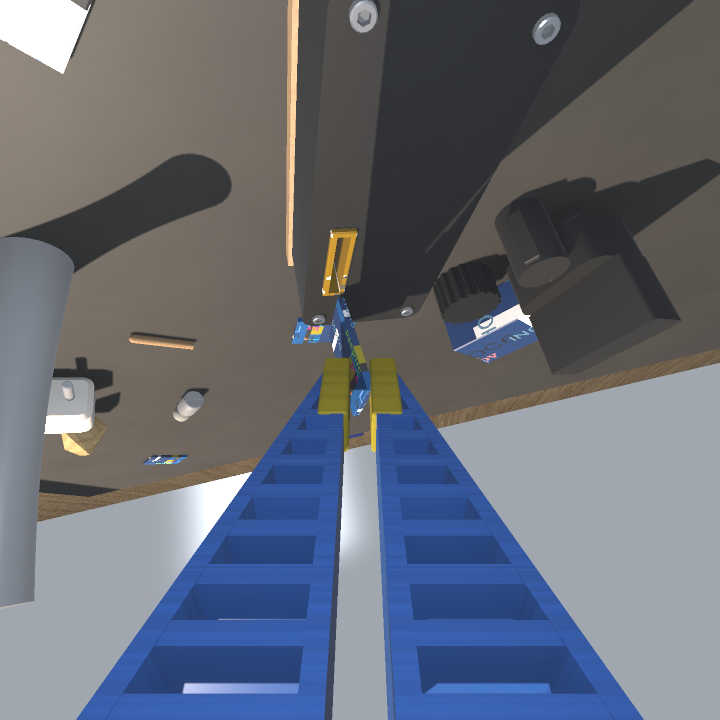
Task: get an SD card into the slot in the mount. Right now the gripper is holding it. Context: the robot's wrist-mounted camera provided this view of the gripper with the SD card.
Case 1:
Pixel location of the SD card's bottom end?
(335,317)
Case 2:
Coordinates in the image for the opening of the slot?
(338,267)
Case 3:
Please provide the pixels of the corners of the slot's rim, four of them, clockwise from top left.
(337,237), (351,237), (339,292), (328,293)
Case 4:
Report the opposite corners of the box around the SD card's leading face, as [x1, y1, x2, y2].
[328, 296, 344, 334]
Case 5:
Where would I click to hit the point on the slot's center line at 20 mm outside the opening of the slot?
(351,328)
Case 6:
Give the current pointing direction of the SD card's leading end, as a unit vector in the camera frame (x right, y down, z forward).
[-0.29, -0.88, 0.36]
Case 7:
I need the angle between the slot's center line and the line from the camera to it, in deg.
54°
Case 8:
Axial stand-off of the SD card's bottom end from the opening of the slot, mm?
1 mm
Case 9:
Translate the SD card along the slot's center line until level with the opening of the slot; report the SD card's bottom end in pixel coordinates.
(334,313)
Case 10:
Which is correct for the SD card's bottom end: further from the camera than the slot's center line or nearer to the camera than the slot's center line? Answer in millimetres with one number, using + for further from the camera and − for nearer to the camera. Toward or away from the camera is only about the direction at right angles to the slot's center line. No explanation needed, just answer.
25
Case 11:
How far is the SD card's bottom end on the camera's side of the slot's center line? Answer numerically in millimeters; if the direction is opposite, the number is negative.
-25
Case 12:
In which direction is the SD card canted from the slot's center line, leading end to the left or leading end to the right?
left
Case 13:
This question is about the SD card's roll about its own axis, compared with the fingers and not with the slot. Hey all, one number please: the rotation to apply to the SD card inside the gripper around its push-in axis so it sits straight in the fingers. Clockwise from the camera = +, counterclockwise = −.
-11°
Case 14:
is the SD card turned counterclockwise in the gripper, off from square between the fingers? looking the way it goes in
no
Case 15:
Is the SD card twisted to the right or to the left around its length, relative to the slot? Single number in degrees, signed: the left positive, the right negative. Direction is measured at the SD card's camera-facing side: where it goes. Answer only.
-1
